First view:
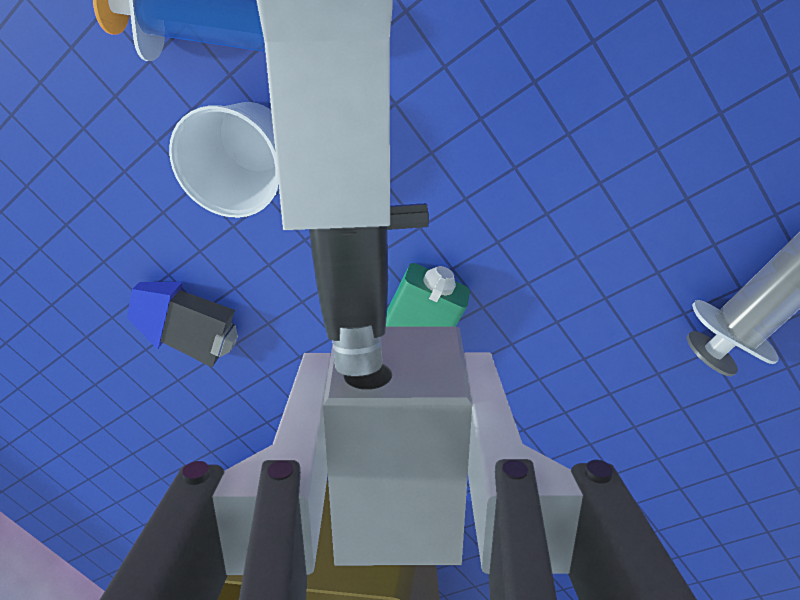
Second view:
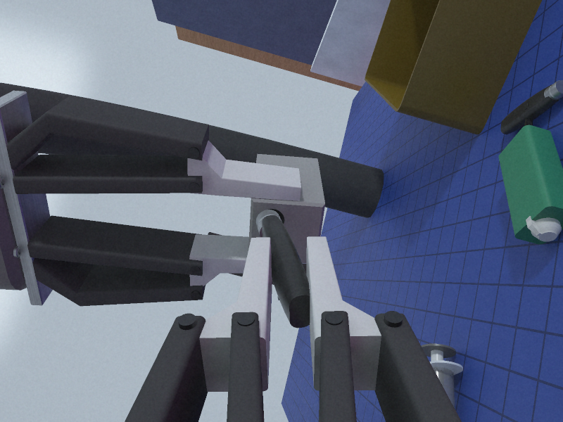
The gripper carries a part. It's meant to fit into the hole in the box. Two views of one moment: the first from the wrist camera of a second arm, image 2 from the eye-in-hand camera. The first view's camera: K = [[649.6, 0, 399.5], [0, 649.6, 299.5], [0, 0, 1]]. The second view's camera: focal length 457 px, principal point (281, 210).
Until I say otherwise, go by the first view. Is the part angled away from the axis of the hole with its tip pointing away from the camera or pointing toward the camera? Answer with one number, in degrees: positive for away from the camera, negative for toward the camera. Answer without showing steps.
-12
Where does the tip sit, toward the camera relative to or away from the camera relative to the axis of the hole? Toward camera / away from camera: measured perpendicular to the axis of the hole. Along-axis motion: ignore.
toward
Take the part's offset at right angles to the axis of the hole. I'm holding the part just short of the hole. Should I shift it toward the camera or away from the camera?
I should shift it away from the camera.
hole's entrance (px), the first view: (367, 374)
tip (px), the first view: (358, 366)
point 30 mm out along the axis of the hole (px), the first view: (364, 252)
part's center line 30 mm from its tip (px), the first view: (348, 231)
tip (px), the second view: (267, 220)
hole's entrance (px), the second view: (271, 220)
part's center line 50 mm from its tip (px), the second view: (293, 290)
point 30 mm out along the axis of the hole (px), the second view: (269, 260)
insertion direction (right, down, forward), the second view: [0.01, -0.49, 0.87]
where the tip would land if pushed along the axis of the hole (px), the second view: (268, 216)
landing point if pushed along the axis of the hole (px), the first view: (359, 379)
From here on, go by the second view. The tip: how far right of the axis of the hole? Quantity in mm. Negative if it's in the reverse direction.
-1.7
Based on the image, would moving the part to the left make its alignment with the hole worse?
Yes
